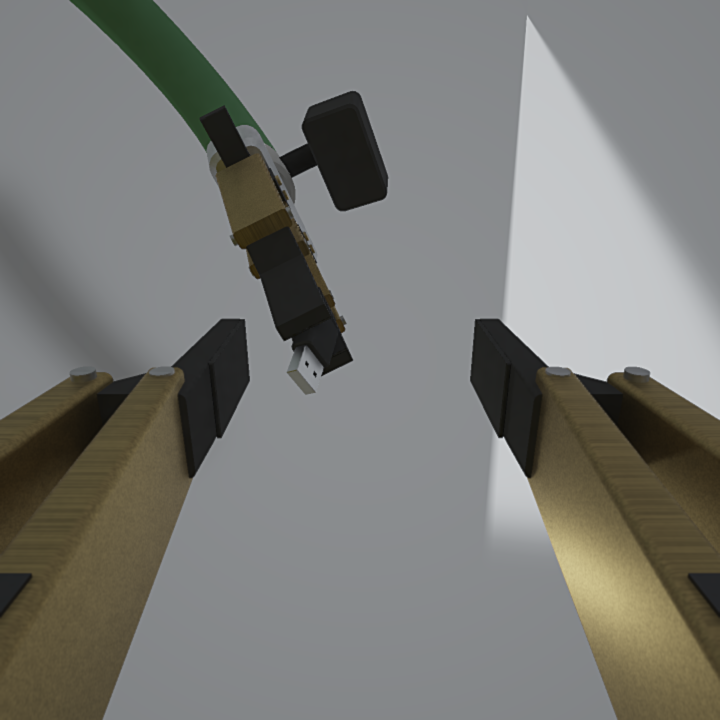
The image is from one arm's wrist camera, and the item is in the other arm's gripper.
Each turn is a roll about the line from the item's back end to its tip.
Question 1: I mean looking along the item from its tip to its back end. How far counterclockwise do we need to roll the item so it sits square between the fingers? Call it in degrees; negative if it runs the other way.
-8
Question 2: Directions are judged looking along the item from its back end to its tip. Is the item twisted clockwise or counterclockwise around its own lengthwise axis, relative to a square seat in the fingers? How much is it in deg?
8 deg clockwise
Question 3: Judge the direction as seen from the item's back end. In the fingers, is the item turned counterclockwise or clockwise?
clockwise
